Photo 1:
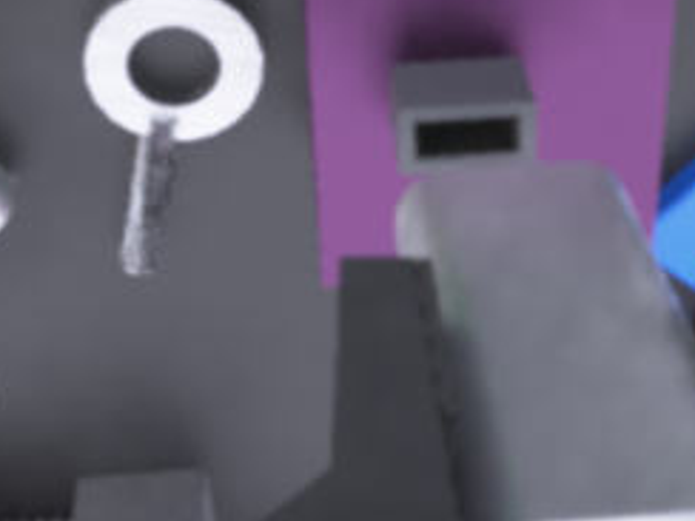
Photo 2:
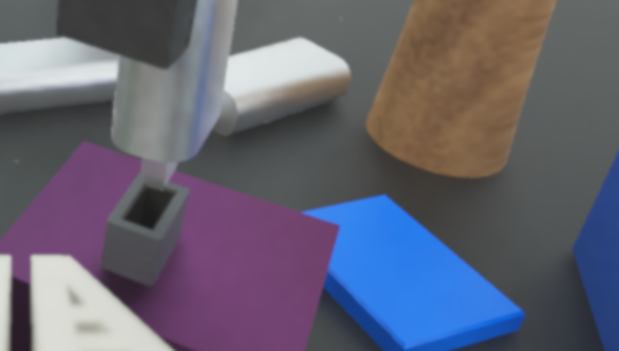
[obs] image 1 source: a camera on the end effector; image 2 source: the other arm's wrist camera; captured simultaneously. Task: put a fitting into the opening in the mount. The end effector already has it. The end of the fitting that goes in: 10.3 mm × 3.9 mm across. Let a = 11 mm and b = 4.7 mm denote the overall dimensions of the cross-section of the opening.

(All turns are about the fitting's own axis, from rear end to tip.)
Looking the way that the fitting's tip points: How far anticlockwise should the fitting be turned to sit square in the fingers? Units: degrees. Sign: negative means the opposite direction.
-5

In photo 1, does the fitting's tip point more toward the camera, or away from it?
away
